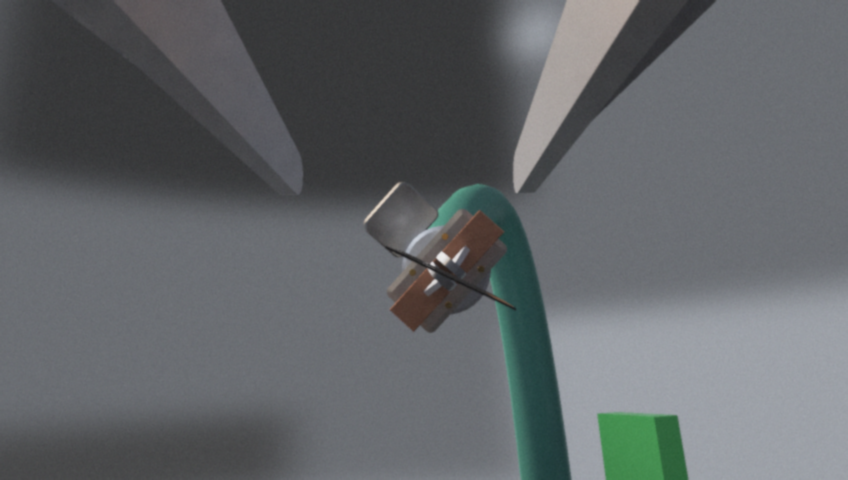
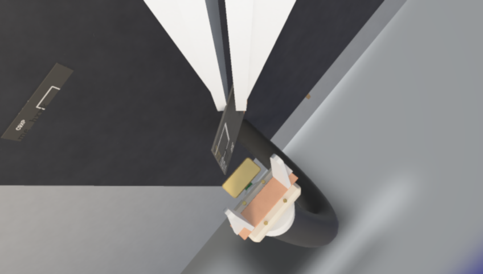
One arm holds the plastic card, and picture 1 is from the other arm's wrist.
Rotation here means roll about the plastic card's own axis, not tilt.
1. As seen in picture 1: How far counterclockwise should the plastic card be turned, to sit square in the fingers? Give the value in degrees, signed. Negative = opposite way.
-17
